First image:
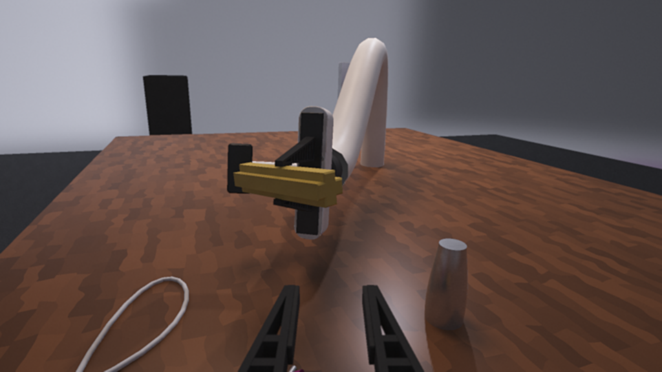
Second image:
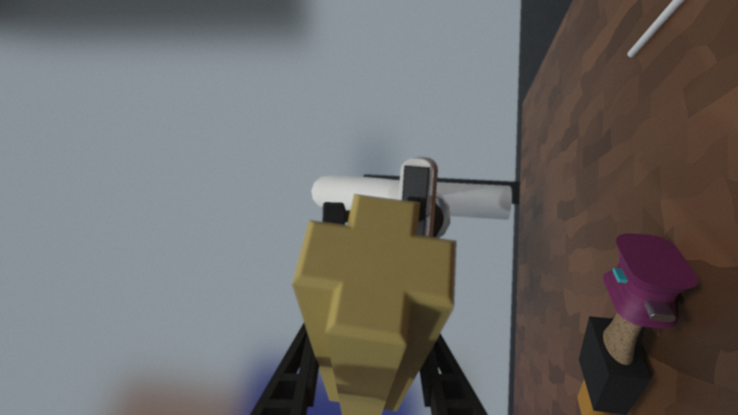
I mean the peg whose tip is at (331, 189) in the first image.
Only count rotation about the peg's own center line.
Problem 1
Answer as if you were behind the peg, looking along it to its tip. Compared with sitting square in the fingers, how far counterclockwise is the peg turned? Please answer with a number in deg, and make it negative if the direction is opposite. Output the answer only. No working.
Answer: -8.4

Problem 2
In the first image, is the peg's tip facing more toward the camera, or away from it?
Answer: Toward

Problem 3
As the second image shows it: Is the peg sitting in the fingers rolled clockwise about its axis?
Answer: Yes

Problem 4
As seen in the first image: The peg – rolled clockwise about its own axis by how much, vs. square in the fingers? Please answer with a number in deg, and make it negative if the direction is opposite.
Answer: -8.4

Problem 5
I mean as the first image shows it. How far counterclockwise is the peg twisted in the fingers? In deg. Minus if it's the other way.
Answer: 8.4
